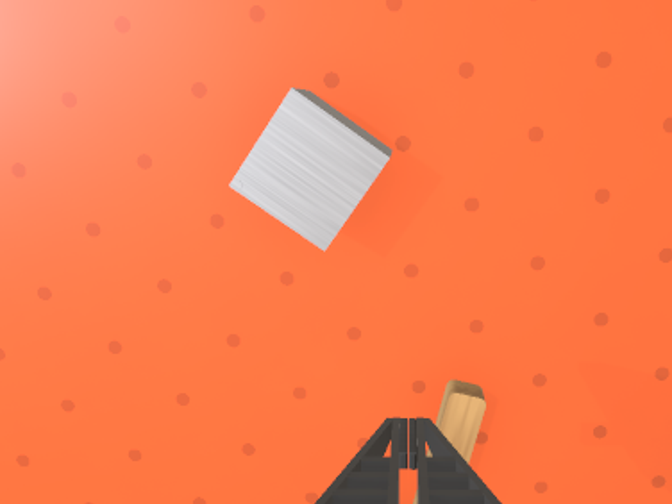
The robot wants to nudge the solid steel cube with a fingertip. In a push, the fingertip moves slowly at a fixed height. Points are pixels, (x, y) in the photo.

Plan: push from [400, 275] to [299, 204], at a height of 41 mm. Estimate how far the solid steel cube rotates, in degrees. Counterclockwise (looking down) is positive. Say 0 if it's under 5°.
-33
